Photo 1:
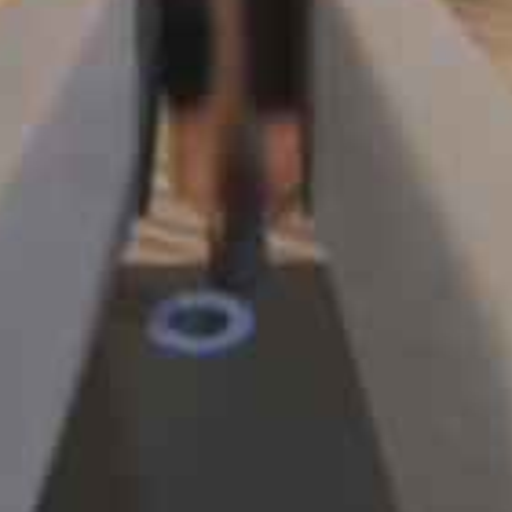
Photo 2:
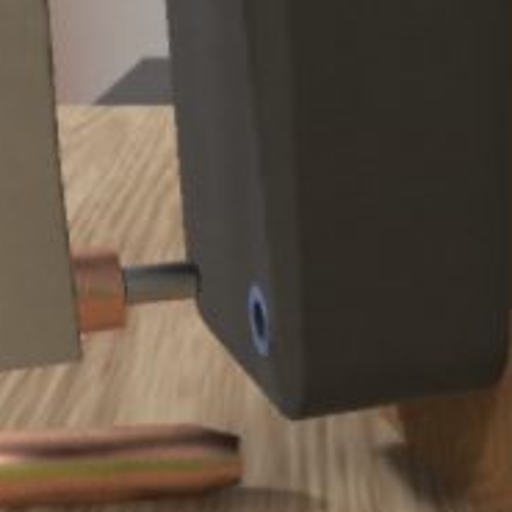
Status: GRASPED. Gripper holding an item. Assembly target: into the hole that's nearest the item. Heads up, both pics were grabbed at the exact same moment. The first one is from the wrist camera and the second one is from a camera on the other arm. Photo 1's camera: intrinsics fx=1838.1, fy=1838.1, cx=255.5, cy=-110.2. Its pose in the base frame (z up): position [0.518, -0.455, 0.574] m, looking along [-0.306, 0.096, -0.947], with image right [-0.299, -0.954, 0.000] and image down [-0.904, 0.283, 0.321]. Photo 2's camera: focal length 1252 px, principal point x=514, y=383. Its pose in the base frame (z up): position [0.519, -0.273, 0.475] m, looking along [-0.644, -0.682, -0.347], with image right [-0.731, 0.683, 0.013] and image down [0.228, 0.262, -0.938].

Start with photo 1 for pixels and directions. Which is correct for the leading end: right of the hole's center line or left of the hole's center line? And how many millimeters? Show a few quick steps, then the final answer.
Leading end at x=239, y=285, hole at x=199, y=321
Gap along the axis ≈ 7.4 mm
Pushed straight in, it lands at x=240, y=356
Its miss has a component of 40.2 px right
Scale that way ≈ 10.7 px/mm
Offset = 40.2 / 10.7 = 3.8 mm
Answer: Right, 3.8 mm
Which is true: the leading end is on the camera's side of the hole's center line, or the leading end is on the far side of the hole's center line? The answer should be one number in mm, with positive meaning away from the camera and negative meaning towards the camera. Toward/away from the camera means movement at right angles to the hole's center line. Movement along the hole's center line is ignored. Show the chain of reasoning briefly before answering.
Photo 1: leading end at x=239, y=285, hole at x=199, y=321
Photo 2: leading end at x=197, y=278, hole at x=259, y=320
Let g be the gap along the axis, d the offset away from photo 1's camera, and s the offset to the right in photo 1
s ≈ 3.8 mm
In photo 1 it looks 3.0 mm out along the axis: 0.85 g + 0.53 d - 0.01 s = 3.0
In photo 2 it looks -6.9 mm across the axis (down is positive): 0.96 d - 0.28 s = -6.9
Solving: g = 7.4 mm, d = -6.1 mm
Answer: -6.1
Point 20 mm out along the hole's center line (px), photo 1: x=194, y=131
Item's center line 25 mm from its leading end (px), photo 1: x=230, y=32
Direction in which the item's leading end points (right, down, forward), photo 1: [0.03, 0.94, 0.33]
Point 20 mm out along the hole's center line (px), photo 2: x=114, y=338
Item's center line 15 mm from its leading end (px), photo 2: x=86, y=289
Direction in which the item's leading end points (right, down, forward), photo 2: [0.89, -0.14, 0.44]
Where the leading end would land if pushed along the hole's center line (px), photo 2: x=249, y=272
